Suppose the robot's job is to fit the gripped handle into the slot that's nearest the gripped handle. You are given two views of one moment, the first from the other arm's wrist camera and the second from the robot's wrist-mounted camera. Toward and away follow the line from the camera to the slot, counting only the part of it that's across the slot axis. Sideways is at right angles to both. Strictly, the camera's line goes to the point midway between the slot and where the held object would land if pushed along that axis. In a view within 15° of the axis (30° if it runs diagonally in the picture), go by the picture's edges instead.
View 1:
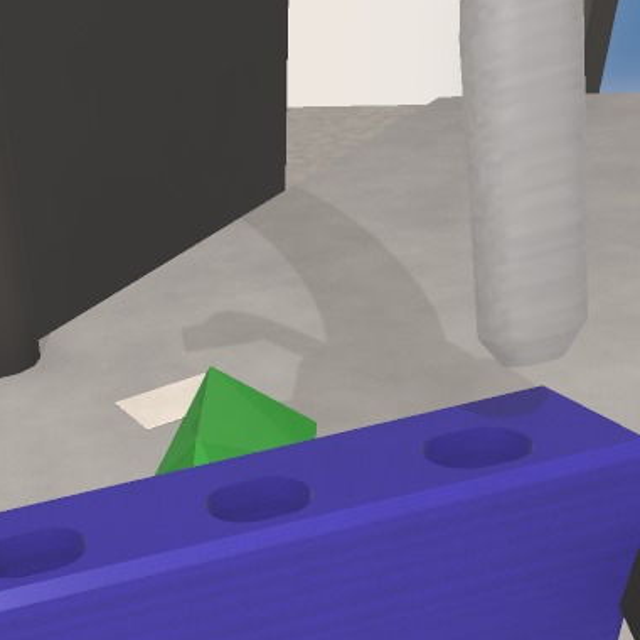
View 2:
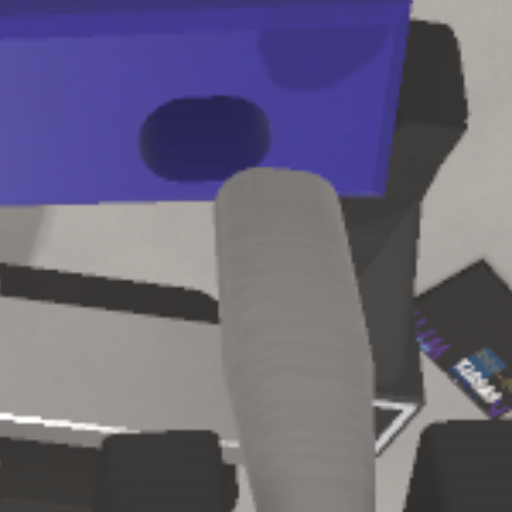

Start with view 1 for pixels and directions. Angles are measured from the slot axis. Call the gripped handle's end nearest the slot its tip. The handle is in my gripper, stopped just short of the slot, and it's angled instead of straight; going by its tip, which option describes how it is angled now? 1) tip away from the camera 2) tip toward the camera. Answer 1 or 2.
2

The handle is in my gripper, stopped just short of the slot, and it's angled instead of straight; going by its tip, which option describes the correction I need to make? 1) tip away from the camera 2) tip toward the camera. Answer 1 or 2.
1

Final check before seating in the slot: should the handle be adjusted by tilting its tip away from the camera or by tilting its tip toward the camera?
It should be adjusted by tilting its tip 7° away from the camera.

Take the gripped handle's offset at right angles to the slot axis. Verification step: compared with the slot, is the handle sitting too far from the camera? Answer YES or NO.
YES

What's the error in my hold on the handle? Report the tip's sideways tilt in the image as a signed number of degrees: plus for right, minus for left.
9°

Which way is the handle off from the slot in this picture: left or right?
right
